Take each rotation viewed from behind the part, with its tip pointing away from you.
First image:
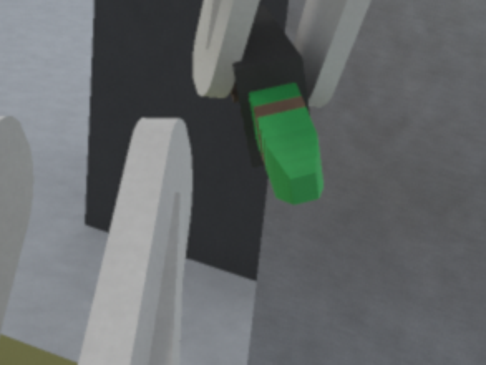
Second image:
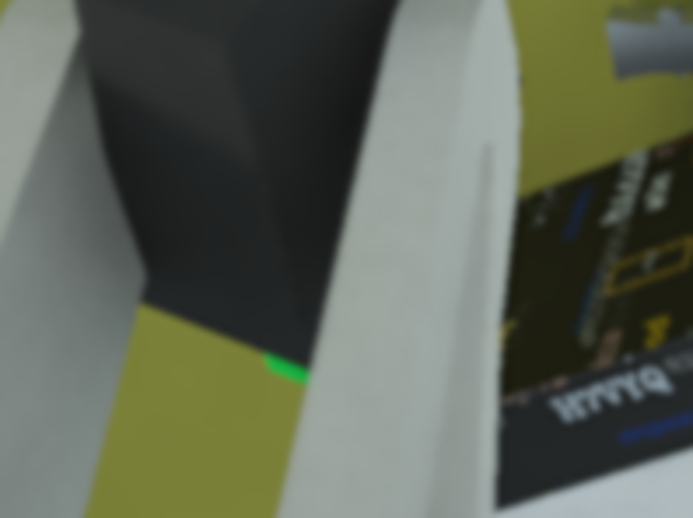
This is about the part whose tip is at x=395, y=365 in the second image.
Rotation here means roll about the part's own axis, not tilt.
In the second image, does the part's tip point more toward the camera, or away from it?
away
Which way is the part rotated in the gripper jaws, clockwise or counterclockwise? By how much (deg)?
clockwise, 23°
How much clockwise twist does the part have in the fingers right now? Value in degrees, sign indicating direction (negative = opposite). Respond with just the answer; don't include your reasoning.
23
